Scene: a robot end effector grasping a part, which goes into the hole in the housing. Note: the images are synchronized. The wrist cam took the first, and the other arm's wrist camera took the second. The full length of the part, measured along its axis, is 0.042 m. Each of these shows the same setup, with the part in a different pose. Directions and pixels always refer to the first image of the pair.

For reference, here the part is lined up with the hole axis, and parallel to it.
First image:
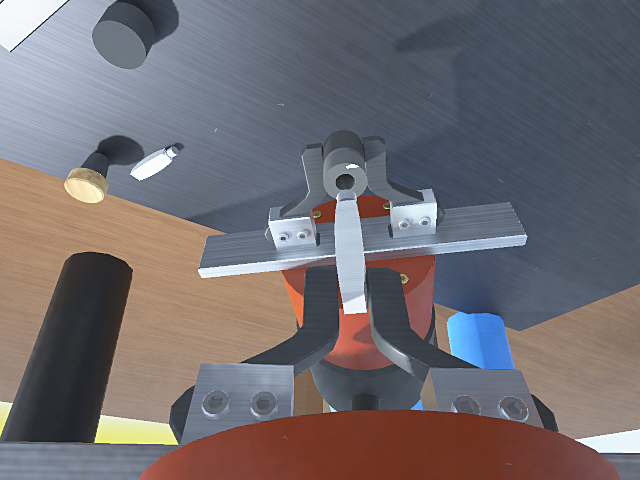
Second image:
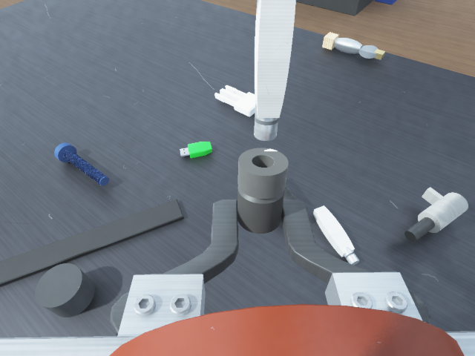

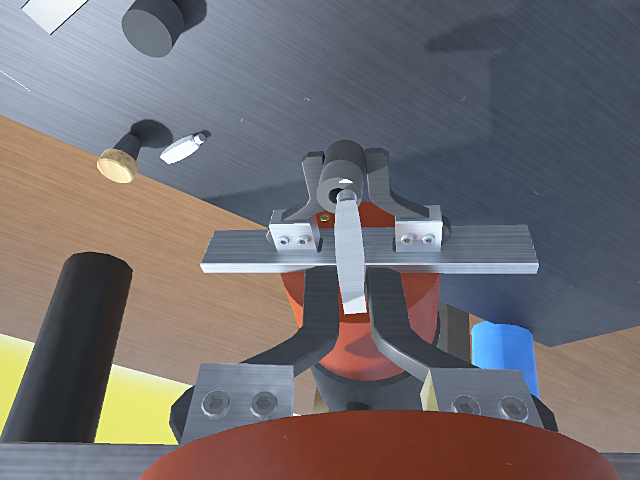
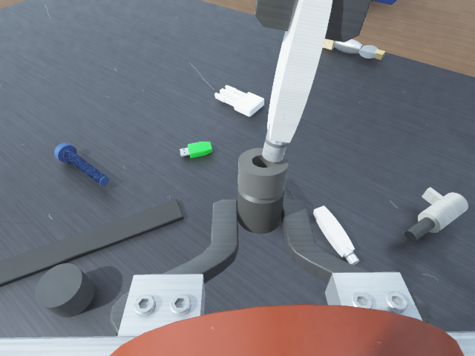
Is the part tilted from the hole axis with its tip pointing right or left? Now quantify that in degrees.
7.6° left
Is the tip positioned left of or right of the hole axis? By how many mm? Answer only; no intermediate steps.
2.3 mm right
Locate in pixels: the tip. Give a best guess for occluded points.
[346, 197]
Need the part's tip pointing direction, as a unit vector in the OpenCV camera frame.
[0.01, -0.66, 0.75]

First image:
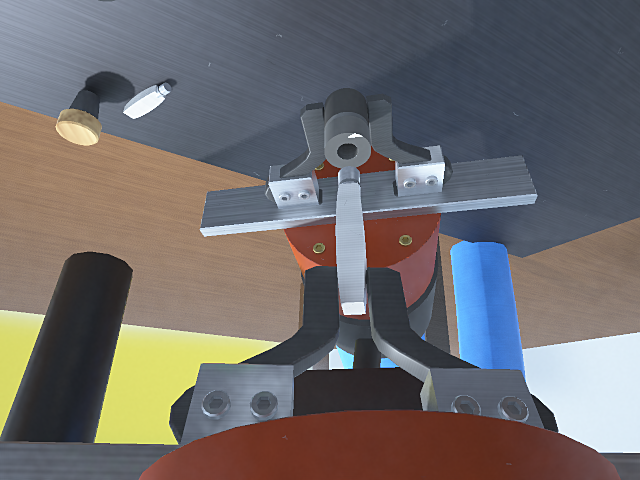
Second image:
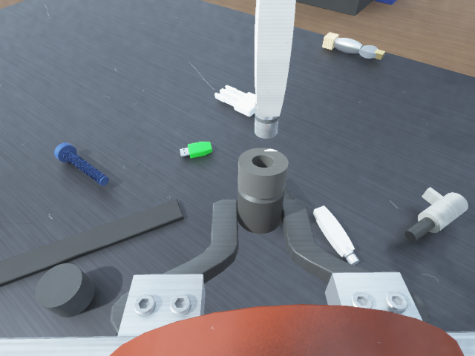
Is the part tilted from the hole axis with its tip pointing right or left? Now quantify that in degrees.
0.6° right
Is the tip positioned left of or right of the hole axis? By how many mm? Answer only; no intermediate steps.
0.1 mm right
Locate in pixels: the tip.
[349, 172]
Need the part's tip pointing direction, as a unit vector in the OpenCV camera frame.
[0.01, -0.85, 0.53]

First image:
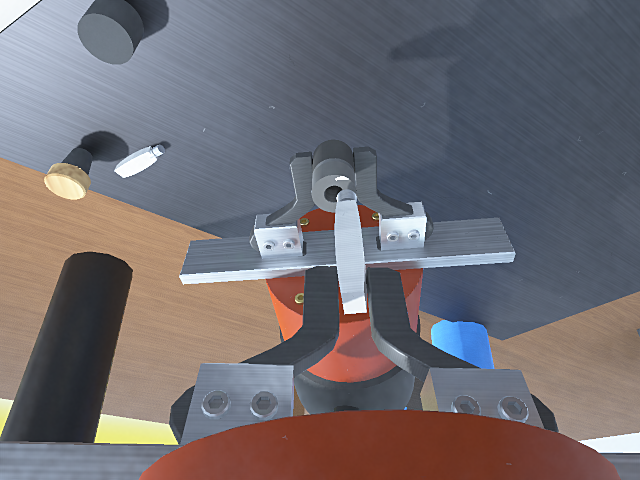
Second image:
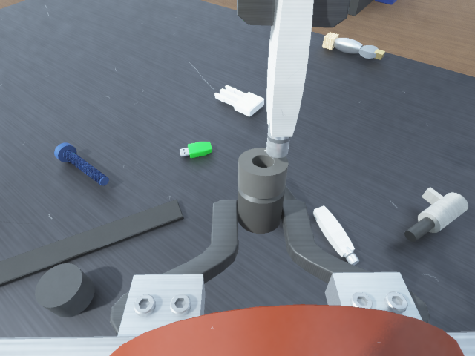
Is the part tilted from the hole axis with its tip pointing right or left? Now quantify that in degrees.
0.0°
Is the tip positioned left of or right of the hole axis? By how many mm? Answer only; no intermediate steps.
3.7 mm right
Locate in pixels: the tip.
[346, 197]
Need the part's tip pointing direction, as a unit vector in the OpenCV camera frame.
[0.01, -0.66, 0.75]

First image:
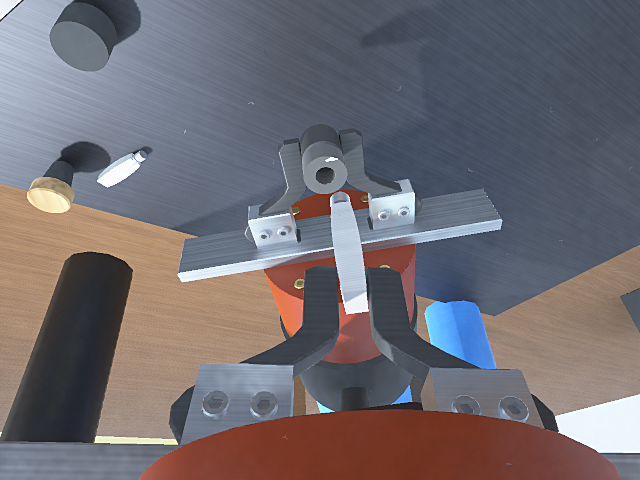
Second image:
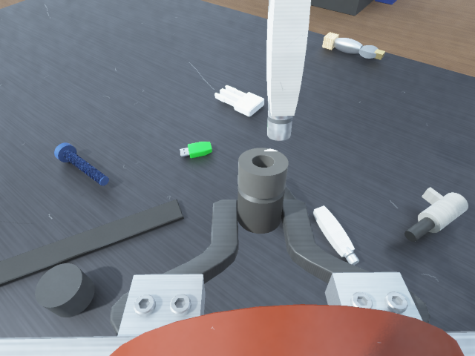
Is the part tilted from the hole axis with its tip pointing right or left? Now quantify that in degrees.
1.4° right
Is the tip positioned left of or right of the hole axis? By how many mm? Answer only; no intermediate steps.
3.0 mm right
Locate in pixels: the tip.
[339, 199]
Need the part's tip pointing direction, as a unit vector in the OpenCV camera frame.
[-0.05, -0.64, 0.77]

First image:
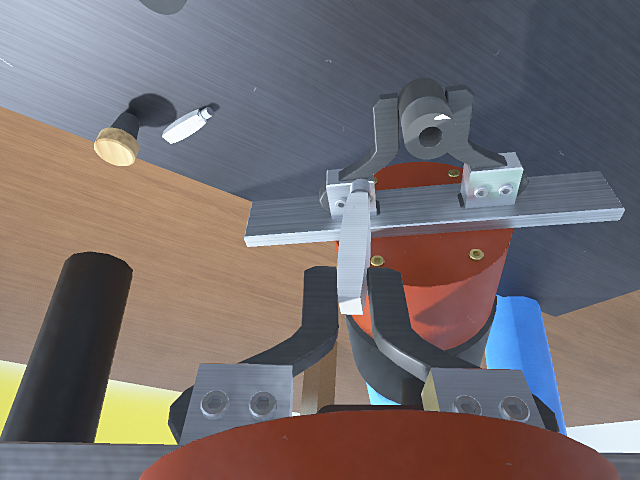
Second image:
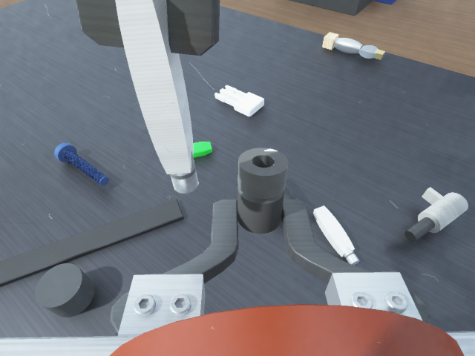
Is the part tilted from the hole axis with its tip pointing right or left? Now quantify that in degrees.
5.1° right
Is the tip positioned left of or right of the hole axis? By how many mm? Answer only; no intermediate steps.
21.0 mm left
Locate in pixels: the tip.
[360, 186]
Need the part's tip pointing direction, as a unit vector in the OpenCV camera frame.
[0.12, -0.75, 0.65]
